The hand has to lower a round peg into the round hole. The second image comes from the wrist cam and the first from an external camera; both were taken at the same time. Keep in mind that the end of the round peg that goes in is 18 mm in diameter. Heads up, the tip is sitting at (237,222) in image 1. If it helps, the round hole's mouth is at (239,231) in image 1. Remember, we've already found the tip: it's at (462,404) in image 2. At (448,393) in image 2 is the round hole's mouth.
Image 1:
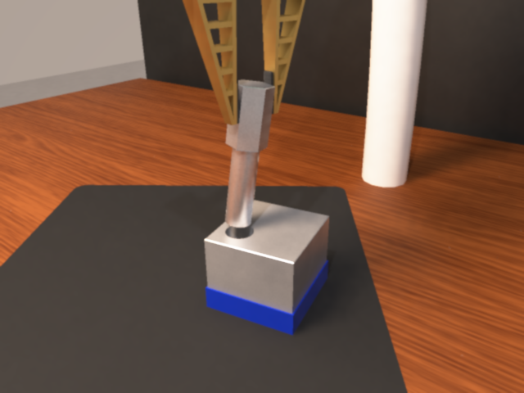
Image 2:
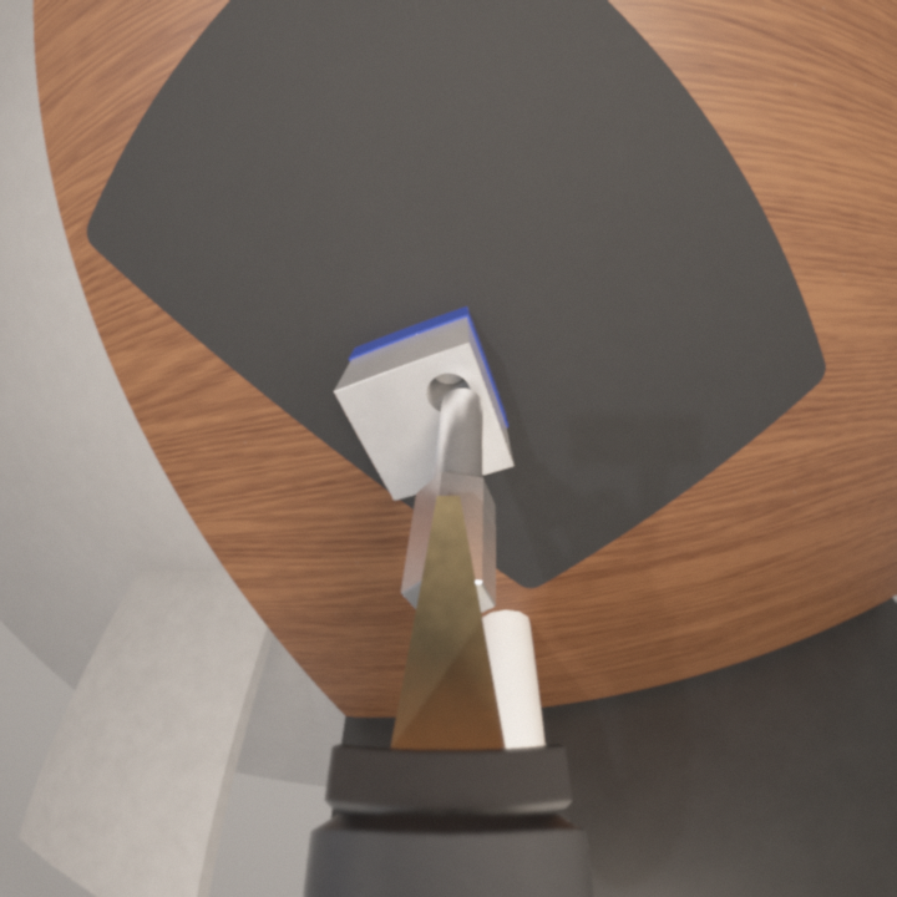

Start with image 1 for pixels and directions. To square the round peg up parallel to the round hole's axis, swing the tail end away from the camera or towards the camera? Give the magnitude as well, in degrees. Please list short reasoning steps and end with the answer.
If it were straight, the round peg would be seen about 61° from end-on
It's seen about 64° from end-on
Its tail end leans 64 - 61 = 3° away from the camera, so its tip points towards the camera
Answer: 3° towards

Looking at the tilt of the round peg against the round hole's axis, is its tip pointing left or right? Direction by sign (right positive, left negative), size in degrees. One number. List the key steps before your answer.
Tip at (237,222)
50 mm back along its center line: (245,154)
If it were straight, that would be at (235,154)
The difference has a component of 10.1 px right
At about 1.54 px/mm, that's 10.1 / 1.54 = 6.6 mm
Its tail end leans asin(6.6 / 50) = 8° that way, so its tip points left
Answer: -8

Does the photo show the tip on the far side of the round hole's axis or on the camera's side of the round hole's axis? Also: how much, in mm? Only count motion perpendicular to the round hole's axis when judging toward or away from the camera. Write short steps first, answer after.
Image 1: tip at (237,222), round hole at (239,231)
Image 2: tip at (462,404), round hole at (448,393)
Let g be the gap along the axis, d the offset away from image 1's camera, and s the offset to the right in image 1
s ≈ -0.9 mm
In image 1 it looks 6.3 mm out along the axis: 0.86 g + 0.5 d = 6.3
In image 2 it looks 6.1 mm across the axis (right is positive): 0.78 d - 0.62 s = 6.1
Solving: g = 3.2 mm, d = 7.1 mm
Answer: 7.1 mm to the far side
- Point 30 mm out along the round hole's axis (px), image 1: (238,191)
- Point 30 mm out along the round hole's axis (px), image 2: (447,428)
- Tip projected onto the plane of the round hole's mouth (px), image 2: (462,401)
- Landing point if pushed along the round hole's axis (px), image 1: (238,226)
